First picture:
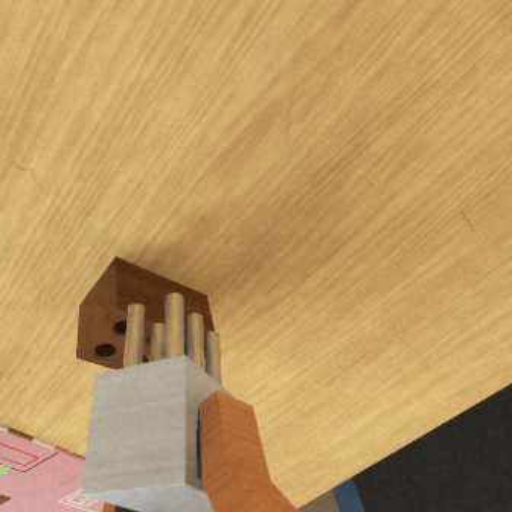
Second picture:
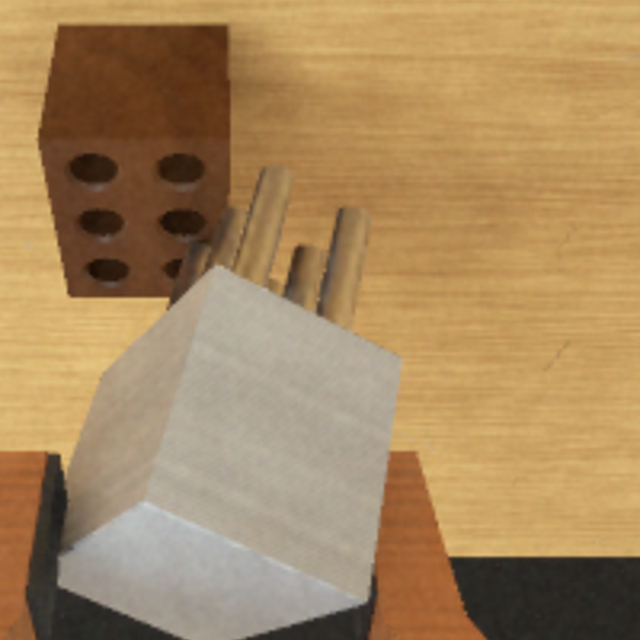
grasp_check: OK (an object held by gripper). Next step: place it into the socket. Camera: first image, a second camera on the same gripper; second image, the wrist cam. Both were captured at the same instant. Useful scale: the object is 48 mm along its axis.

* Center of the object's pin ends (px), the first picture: [176, 322]
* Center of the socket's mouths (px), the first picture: [148, 352]
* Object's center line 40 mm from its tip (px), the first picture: [174, 467]
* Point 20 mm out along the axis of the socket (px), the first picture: [152, 407]
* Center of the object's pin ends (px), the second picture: [273, 235]
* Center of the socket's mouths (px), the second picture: [141, 226]
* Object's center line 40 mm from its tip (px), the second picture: [199, 514]
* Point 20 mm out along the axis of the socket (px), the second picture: [132, 347]
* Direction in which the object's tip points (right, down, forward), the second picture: [0.25, -0.71, 0.66]
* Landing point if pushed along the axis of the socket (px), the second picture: [272, 215]
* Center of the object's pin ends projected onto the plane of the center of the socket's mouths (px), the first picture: [174, 313]
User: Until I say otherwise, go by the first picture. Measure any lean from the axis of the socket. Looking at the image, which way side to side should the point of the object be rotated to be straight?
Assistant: Left
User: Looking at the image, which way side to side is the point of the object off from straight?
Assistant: Right
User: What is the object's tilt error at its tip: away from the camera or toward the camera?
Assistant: The tip is off by 12° toward the camera.
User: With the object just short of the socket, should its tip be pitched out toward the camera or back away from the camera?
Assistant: Back away from the camera
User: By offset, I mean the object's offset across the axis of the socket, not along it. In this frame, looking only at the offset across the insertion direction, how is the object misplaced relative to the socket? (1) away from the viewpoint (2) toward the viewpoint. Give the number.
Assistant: 2
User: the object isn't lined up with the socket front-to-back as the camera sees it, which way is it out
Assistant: forward, toward the camera
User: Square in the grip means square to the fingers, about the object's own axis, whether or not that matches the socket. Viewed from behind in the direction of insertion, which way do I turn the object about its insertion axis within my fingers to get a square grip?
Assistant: Anticlockwise
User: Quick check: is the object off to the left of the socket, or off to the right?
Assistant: It's off to the right.
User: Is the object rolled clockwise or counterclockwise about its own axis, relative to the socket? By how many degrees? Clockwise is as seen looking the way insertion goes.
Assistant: Clockwise, 27 degrees
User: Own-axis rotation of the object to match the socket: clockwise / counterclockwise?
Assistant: Counterclockwise
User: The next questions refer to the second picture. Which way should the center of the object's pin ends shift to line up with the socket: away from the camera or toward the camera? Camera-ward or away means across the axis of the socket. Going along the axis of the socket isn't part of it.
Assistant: Away
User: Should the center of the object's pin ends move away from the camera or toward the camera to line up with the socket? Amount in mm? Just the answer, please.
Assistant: Away, 3.1 mm
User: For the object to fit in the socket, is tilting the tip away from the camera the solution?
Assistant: Yes
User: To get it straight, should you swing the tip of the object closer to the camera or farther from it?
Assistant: farther
